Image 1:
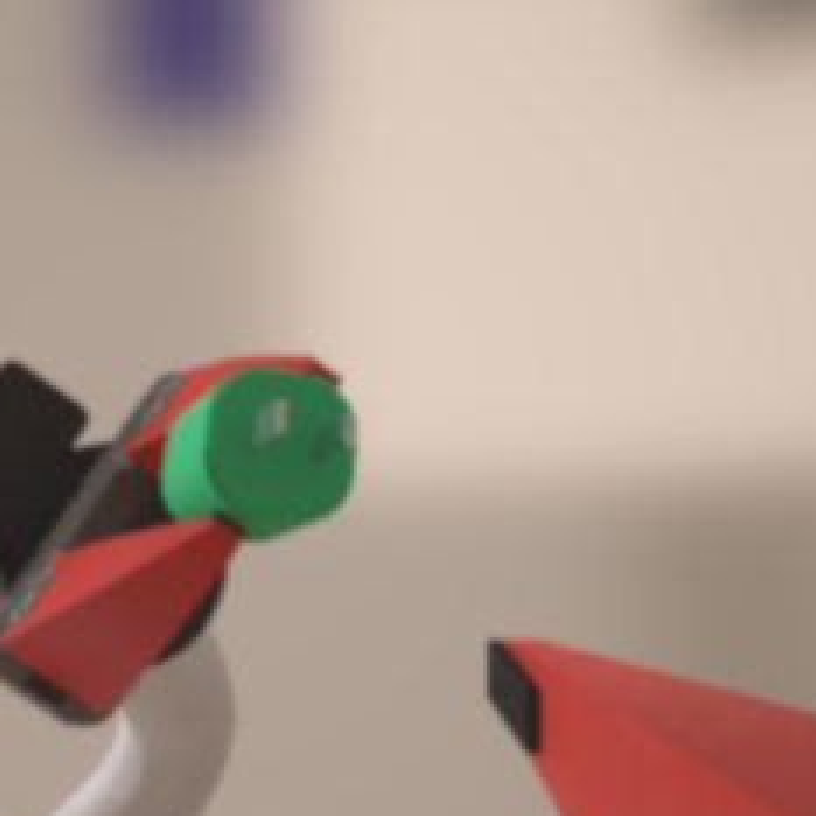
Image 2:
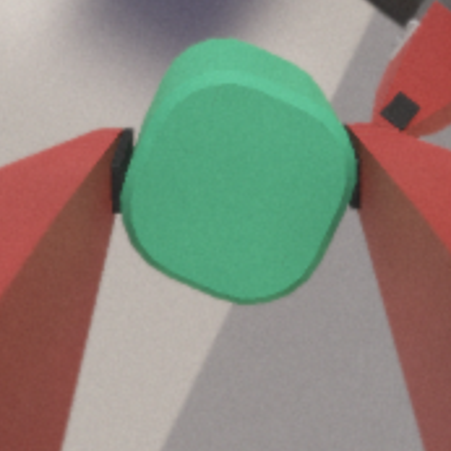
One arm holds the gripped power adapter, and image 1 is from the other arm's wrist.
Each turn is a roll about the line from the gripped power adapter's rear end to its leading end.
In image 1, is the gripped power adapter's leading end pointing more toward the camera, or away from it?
toward
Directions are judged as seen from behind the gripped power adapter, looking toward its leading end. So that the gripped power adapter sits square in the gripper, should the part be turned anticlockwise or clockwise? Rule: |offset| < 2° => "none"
anticlockwise
